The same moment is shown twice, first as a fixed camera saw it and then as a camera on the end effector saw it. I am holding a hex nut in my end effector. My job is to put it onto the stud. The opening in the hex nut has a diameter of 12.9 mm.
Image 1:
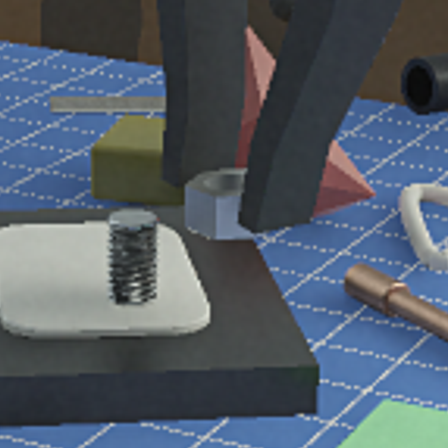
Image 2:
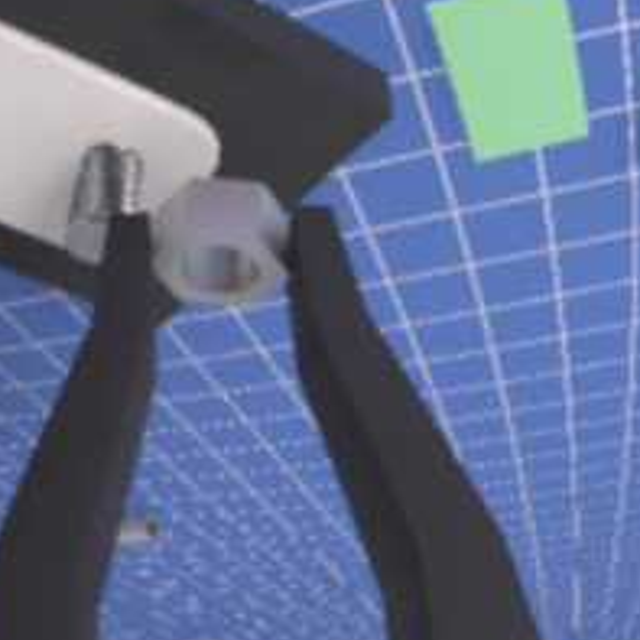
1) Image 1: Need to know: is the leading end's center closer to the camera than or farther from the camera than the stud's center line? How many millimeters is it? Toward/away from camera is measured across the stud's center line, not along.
10 mm closer

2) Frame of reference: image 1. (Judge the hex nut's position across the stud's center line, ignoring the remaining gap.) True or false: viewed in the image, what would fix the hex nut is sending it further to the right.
False

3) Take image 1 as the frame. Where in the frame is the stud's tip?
[133, 217]

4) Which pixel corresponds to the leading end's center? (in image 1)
[234, 225]

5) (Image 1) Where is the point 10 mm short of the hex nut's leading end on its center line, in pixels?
[233, 183]

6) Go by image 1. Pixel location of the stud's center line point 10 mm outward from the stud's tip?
[133, 175]

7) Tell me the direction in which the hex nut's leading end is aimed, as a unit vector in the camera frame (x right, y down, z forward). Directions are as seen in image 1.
[0.01, 0.91, 0.42]

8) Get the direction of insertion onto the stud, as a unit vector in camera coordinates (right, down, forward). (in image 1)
[-0.04, 0.91, 0.42]

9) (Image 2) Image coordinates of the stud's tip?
[96, 244]

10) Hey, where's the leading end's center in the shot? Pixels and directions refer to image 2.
[223, 217]

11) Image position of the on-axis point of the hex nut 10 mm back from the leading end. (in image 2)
[217, 269]

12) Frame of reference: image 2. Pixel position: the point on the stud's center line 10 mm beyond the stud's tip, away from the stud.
[87, 292]

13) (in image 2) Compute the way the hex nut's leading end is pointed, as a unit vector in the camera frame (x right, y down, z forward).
[0.13, -0.81, 0.58]

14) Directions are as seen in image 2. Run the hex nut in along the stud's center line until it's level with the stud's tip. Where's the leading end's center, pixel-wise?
[224, 208]

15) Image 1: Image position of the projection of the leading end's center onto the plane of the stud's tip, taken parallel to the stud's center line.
[233, 233]

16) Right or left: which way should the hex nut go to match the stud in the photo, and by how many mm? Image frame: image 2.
Left, 20 mm

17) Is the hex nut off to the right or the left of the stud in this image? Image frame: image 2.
The right

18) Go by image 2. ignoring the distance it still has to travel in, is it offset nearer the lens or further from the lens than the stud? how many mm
nearer the lens, 14 mm
